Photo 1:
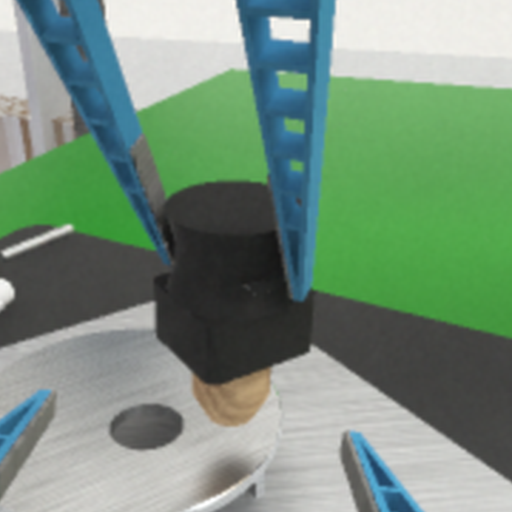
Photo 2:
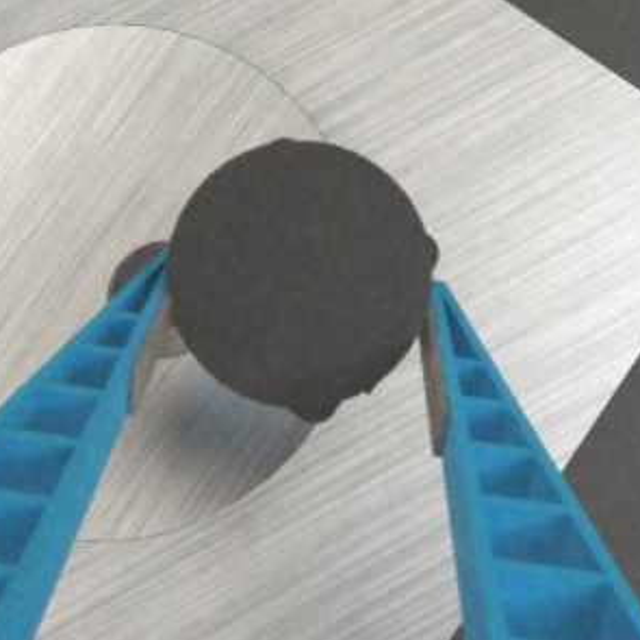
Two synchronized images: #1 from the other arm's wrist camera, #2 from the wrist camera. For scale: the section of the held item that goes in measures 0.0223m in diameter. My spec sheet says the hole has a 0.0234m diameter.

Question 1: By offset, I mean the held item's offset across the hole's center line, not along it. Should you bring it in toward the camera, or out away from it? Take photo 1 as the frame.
Out away from it
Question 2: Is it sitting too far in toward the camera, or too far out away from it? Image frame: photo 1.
Too far in toward the camera
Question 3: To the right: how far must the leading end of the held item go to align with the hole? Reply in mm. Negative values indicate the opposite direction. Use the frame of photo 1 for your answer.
-25
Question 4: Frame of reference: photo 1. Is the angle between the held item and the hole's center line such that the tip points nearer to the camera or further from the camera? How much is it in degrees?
further, 1°
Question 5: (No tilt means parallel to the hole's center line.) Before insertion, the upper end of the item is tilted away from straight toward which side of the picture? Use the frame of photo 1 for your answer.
Right
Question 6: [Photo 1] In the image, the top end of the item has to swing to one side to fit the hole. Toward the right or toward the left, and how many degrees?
Toward the left, 2°
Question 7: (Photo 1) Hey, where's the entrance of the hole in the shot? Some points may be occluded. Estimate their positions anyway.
[146, 426]
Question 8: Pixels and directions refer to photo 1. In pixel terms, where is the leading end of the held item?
[230, 411]
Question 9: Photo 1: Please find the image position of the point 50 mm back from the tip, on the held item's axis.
[233, 256]
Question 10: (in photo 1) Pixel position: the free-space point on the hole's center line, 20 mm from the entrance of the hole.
[141, 372]
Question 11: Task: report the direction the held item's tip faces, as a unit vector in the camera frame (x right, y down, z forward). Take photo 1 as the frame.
[0.01, 0.84, 0.54]
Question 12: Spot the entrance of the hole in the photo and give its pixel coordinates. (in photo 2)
[164, 299]
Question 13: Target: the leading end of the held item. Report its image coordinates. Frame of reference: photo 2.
[299, 285]
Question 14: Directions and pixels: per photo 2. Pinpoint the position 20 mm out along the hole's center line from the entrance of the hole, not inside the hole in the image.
[147, 296]
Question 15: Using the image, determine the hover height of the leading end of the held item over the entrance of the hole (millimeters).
11 mm
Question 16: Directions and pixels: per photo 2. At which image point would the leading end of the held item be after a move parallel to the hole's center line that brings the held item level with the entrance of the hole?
[301, 287]
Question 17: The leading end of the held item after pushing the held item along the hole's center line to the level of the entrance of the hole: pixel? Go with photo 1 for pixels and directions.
[231, 441]
